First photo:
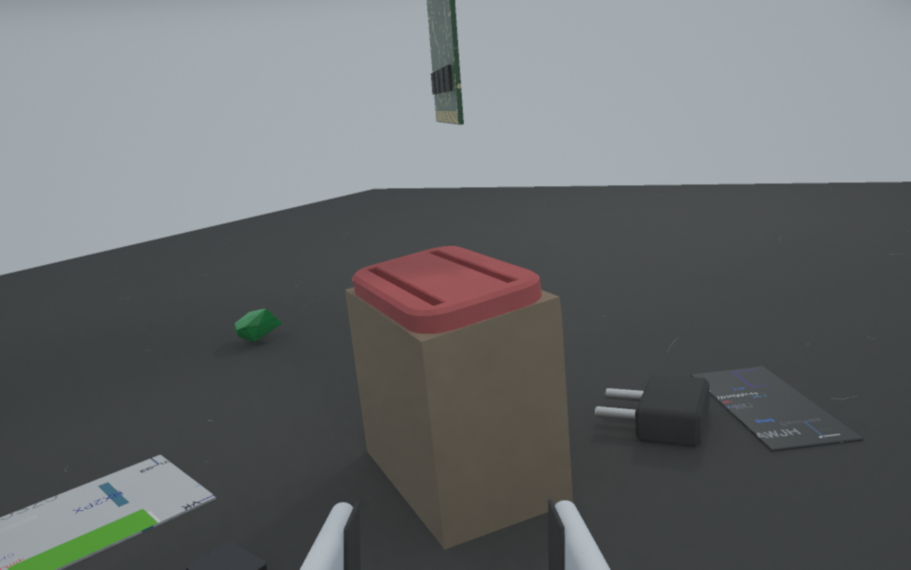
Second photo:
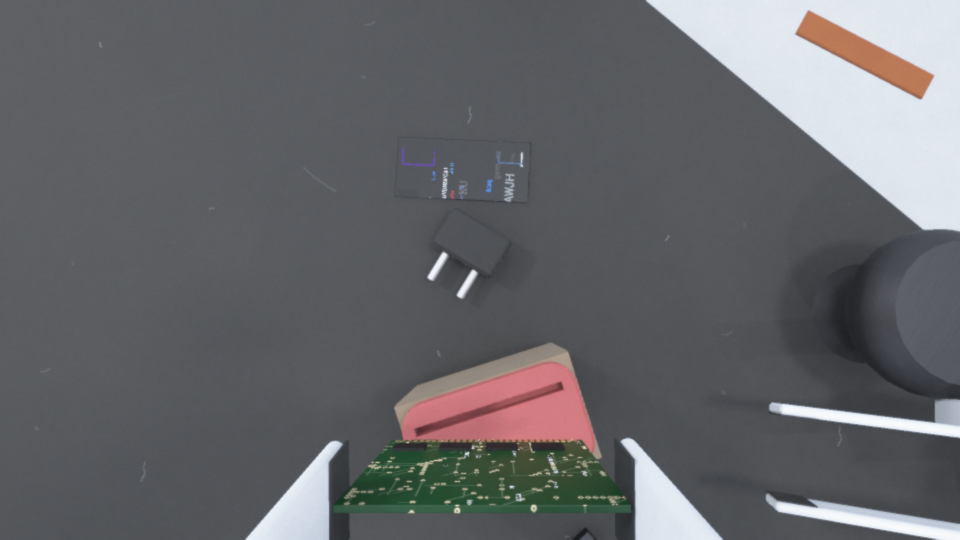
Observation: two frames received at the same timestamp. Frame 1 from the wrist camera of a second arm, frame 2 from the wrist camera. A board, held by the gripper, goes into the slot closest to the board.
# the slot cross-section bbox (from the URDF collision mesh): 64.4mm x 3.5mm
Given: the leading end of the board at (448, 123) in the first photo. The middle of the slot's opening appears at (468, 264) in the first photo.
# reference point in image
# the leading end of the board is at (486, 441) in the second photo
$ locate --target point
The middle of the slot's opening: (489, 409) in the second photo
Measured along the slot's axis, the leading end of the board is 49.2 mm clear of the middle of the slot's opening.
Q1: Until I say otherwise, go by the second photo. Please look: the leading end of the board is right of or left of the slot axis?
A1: left
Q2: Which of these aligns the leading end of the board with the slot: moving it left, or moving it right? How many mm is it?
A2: 1.6 mm right
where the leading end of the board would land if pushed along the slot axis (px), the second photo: (485, 405)
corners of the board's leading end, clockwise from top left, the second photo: (395, 439), (578, 439), (578, 444), (395, 444)
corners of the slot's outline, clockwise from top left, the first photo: (428, 252), (436, 249), (518, 279), (508, 282)
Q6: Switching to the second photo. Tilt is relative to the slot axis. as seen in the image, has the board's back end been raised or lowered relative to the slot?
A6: it's been raised.
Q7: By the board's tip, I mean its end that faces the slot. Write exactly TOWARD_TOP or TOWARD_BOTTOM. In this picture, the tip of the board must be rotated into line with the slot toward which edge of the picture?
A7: TOWARD_TOP
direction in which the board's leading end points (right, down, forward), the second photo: [0.02, 0.10, 0.99]
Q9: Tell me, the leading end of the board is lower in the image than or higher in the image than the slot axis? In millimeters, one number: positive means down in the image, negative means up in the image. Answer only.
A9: -1.6
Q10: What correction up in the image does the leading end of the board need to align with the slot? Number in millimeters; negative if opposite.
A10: -1.6
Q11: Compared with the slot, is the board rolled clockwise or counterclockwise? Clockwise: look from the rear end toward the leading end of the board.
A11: clockwise
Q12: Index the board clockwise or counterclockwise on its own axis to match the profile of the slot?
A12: counterclockwise
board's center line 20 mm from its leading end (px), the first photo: (443, 61)
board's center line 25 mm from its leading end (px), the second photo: (485, 459)
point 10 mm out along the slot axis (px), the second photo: (489, 415)
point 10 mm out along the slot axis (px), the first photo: (463, 237)
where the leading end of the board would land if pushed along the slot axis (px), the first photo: (472, 262)
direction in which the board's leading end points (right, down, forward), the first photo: [0.08, 0.97, 0.24]
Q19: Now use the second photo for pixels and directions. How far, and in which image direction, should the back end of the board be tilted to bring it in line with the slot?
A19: 2° to the right
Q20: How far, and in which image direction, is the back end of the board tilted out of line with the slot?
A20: 2° to the left
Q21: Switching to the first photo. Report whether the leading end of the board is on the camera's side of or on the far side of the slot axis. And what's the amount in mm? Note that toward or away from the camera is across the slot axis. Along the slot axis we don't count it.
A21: 1.8 mm to the far side
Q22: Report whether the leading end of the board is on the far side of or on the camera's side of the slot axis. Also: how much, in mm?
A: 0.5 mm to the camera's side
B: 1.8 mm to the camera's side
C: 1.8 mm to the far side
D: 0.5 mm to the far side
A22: C
